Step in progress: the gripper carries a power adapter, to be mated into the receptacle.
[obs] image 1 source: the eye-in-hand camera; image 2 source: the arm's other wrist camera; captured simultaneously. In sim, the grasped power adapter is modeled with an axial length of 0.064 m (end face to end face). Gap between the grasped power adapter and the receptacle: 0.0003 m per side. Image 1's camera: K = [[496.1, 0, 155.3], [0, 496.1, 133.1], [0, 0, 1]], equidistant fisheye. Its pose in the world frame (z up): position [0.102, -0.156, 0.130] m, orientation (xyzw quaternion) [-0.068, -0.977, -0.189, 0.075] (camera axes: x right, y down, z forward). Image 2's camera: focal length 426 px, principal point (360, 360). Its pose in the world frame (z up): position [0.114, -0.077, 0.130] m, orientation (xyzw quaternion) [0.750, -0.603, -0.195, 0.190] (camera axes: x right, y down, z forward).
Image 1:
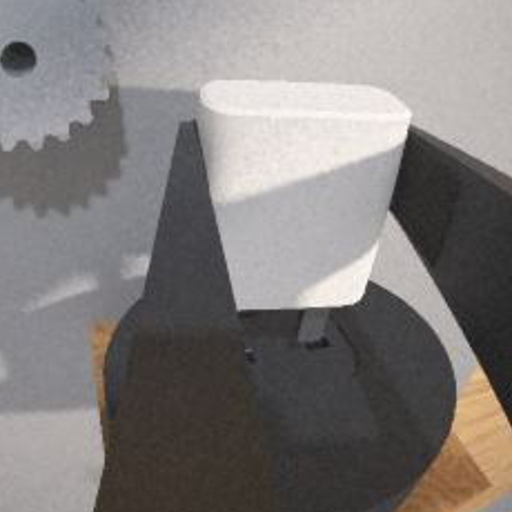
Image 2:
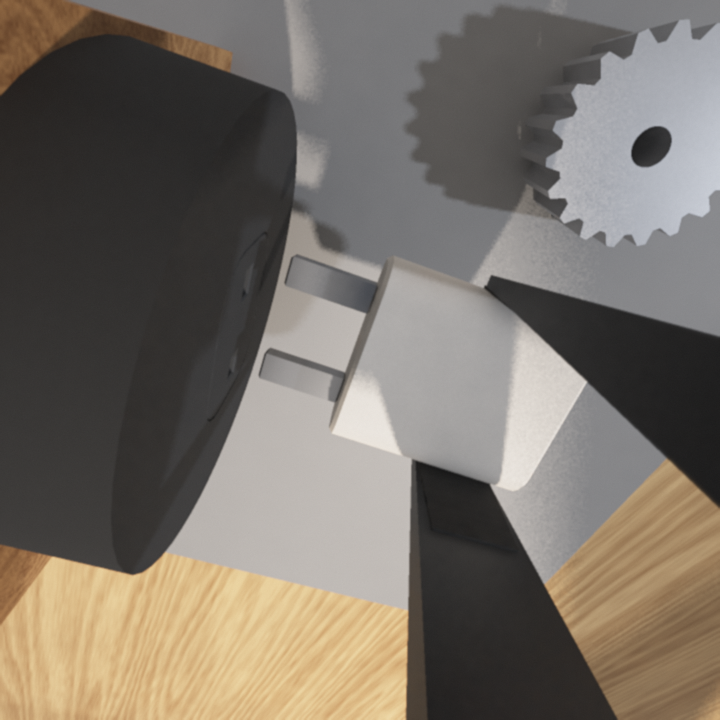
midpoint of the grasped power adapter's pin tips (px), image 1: (264, 339)
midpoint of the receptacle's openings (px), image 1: (279, 350)
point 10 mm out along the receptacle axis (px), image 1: (285, 324)
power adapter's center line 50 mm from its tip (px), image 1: (298, 163)
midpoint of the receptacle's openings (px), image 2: (239, 326)
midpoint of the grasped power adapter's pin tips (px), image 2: (275, 317)
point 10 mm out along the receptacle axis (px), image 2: (282, 339)
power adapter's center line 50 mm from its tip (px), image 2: (487, 389)
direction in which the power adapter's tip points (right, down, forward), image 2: [-0.94, -0.32, -0.08]
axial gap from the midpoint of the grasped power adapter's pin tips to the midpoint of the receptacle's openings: 8 mm
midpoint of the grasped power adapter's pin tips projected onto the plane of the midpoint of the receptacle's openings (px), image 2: (241, 307)
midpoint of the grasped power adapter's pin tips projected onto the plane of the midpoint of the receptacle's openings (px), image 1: (261, 359)

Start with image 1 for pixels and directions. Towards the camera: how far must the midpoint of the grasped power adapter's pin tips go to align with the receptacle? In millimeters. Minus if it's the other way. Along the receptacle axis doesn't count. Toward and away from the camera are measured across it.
-4

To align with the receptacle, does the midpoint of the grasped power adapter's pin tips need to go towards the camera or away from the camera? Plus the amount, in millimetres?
away, 4 mm

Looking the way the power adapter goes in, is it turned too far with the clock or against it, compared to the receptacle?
With it

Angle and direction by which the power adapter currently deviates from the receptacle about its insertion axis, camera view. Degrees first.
10° clockwise

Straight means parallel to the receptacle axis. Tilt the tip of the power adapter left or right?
Right

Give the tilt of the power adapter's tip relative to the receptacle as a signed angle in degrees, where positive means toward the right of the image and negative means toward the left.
-2°

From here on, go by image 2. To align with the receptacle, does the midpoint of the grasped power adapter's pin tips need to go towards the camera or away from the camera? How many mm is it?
away, 5 mm

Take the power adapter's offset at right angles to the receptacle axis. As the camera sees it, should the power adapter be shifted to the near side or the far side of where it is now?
the far side
